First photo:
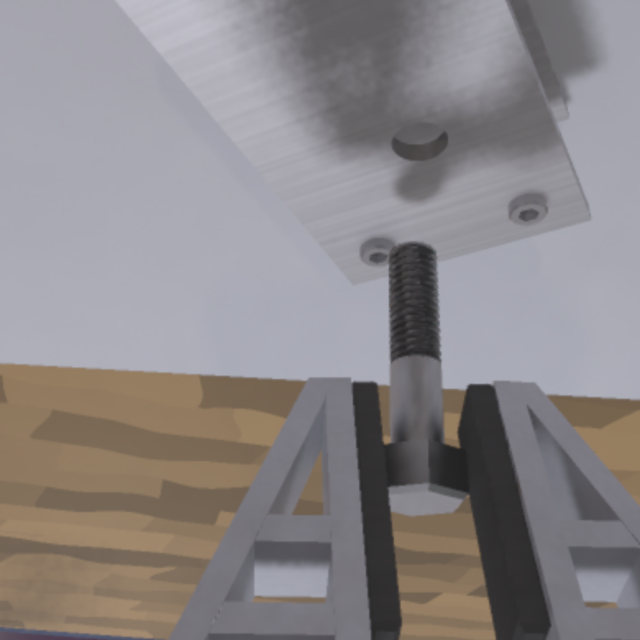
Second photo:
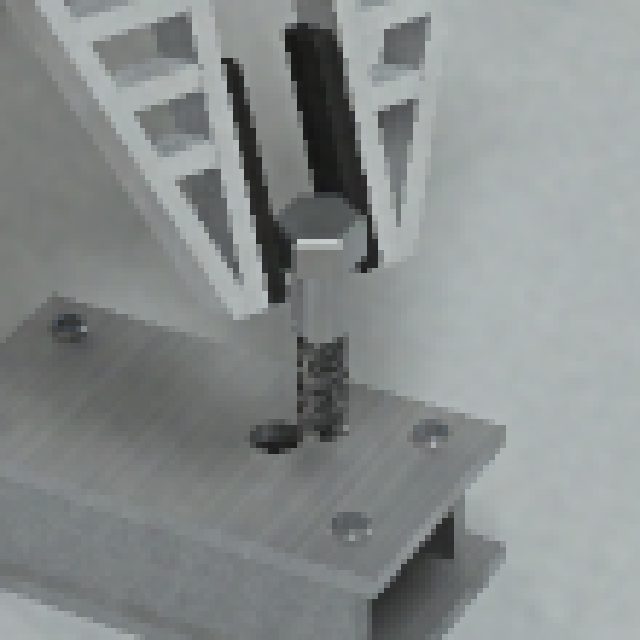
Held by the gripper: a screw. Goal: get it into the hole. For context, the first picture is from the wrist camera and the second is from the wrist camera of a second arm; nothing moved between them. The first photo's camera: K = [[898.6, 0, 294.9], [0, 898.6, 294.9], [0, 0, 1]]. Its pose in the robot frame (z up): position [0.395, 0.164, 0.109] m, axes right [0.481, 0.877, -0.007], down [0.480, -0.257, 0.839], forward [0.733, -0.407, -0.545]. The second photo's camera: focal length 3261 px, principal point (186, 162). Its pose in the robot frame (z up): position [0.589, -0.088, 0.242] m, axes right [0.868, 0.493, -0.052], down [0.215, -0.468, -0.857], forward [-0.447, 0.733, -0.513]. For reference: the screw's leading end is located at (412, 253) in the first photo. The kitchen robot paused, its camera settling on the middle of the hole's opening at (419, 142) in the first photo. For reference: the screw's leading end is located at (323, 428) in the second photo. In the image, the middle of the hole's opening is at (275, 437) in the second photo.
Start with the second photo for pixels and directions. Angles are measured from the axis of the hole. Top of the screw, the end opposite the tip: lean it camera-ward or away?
Away
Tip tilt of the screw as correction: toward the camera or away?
As correction, the tip should be tilted 5° toward the camera.
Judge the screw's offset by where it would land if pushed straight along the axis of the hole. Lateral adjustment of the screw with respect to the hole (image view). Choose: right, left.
Left
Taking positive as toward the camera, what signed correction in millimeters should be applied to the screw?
-7.8 mm
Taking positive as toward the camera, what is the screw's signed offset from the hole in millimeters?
+7.8 mm
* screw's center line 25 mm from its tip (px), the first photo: (418, 498)
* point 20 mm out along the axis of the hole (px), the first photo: (436, 320)
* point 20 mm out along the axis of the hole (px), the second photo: (267, 269)
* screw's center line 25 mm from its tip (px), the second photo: (318, 221)
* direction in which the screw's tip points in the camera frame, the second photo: [0.04, 0.81, 0.58]
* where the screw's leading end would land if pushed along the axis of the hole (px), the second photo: (325, 481)
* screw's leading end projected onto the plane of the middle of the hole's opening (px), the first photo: (408, 202)
